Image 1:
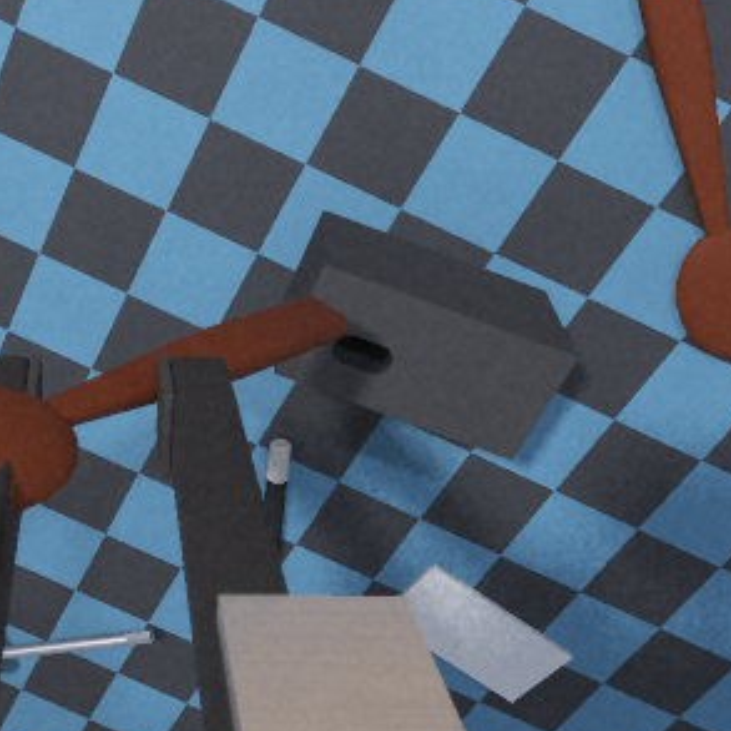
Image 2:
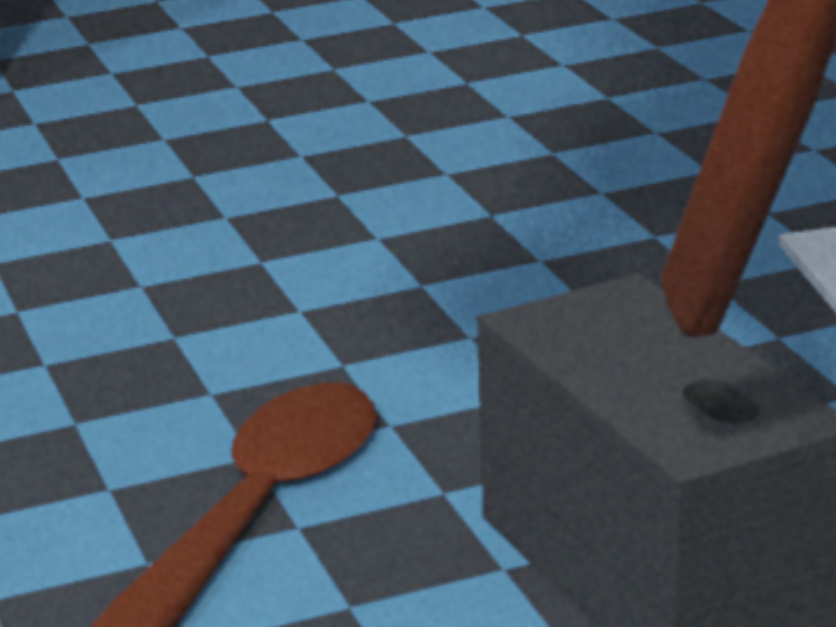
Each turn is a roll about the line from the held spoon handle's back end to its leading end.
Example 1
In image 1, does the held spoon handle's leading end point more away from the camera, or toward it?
away
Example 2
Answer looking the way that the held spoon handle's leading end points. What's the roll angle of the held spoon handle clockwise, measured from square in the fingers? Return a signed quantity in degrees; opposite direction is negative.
26
